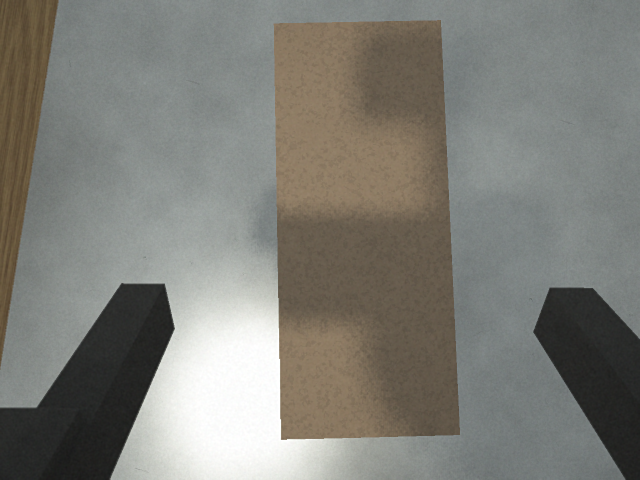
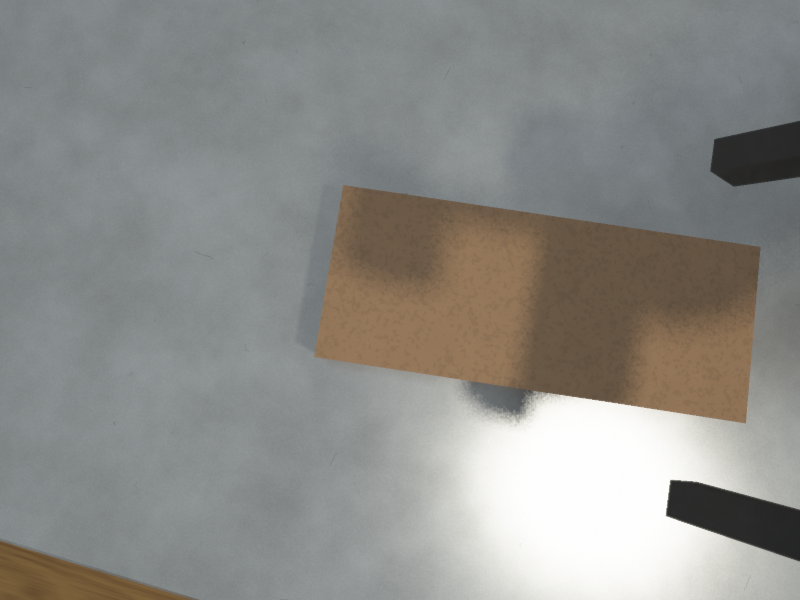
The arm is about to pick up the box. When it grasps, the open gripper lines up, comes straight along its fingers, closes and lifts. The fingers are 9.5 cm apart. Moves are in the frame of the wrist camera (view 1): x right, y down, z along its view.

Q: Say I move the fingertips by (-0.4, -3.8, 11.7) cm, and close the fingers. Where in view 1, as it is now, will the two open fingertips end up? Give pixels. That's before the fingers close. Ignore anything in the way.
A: (241, 200) and (417, 202)

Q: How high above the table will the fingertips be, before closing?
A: 0.6 cm

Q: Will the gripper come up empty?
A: Yes.

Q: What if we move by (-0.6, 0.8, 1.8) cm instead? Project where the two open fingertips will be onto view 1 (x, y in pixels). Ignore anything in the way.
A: (171, 324) and (487, 326)

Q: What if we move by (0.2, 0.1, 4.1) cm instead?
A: (216, 290) and (484, 293)

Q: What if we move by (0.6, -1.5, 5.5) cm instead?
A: (236, 244) and (479, 246)

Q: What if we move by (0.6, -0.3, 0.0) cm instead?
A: (195, 295) and (565, 299)
